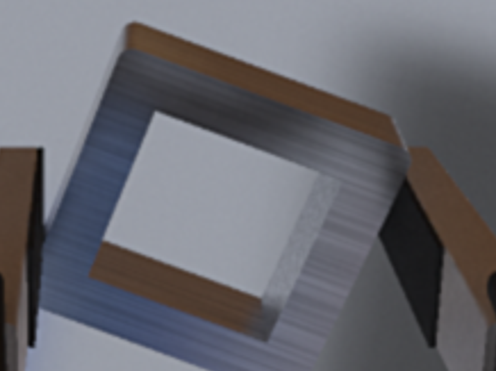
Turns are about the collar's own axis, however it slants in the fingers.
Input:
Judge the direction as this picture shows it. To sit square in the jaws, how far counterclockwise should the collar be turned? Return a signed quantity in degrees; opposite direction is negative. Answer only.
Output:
20
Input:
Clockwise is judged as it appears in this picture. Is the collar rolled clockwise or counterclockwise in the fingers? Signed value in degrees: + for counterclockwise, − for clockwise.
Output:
-20
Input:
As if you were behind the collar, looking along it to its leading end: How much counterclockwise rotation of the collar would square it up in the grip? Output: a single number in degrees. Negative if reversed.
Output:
20
